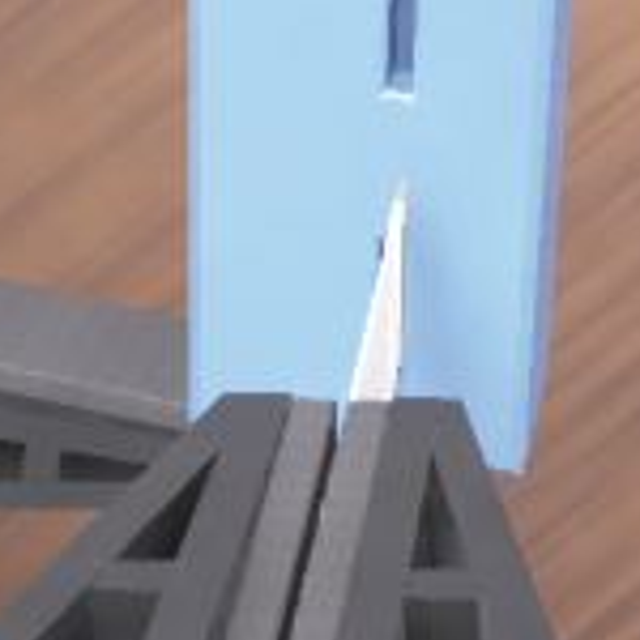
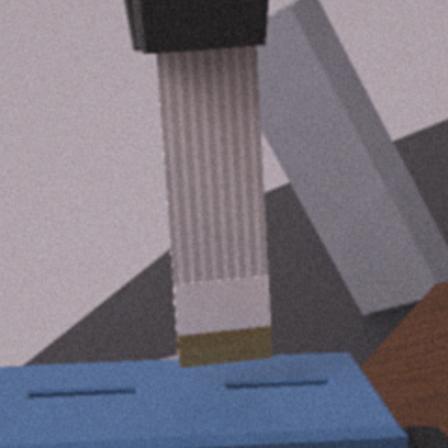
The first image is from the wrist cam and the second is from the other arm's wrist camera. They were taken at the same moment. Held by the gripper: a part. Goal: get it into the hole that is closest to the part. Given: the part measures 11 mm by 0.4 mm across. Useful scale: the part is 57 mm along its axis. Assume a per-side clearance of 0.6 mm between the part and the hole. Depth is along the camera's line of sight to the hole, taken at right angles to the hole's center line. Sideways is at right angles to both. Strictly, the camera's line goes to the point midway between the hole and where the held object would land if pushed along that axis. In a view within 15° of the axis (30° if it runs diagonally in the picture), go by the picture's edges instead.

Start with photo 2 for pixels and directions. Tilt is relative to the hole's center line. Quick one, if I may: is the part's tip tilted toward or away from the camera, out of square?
Toward
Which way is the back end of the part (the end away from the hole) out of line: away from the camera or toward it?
Away from the camera
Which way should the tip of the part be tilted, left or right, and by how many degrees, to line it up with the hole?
Left, 4 degrees
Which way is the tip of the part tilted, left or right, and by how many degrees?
Right, 4 degrees
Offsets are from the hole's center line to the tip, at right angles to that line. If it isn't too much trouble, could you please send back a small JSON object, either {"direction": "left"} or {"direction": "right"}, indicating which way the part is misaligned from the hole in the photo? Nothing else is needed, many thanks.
{"direction": "left"}
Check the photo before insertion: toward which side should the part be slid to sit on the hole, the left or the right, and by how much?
The right, 6.2 mm
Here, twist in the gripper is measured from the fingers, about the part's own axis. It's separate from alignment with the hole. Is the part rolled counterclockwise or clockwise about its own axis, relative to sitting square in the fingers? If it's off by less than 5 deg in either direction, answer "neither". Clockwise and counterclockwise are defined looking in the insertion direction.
neither
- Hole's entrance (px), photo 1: x=389, y=322
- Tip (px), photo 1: x=402, y=258
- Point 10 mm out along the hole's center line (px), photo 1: x=363, y=394
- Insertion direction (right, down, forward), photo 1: [0.08, -0.44, 0.90]
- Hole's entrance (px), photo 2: x=278, y=382
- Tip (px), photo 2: x=226, y=362
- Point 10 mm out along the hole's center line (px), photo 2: x=281, y=302
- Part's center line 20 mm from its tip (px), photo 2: x=215, y=193
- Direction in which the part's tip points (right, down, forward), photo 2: [0.06, 0.95, 0.29]
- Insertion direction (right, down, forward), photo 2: [-0.01, 0.94, 0.35]
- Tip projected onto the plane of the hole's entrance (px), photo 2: x=225, y=381
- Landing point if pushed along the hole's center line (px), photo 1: x=408, y=242
